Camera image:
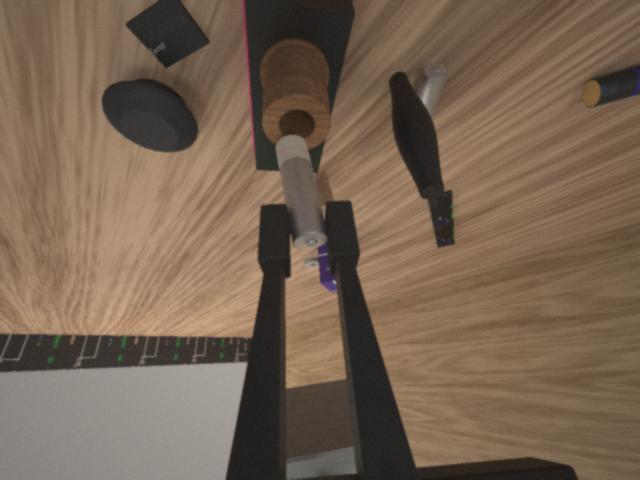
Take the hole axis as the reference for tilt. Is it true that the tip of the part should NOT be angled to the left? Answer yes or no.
yes
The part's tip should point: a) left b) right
b
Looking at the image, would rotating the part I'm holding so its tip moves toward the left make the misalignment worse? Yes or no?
Yes
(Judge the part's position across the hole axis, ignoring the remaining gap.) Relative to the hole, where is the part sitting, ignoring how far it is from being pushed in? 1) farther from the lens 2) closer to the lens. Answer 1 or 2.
1
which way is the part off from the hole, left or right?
left
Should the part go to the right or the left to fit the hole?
It should go to the right.
